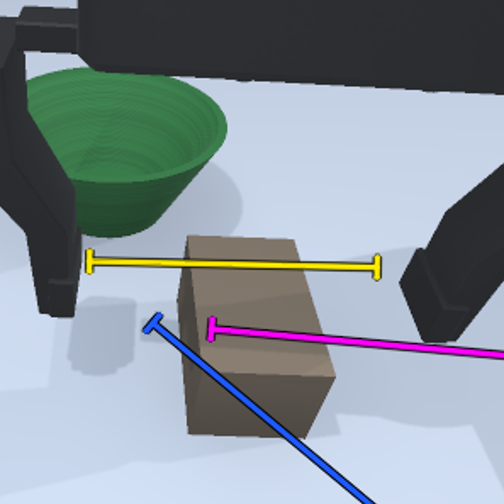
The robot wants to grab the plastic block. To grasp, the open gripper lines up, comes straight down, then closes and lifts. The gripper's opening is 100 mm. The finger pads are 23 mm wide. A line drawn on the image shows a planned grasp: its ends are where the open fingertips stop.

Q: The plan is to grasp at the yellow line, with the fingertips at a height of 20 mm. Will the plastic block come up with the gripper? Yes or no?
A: Yes
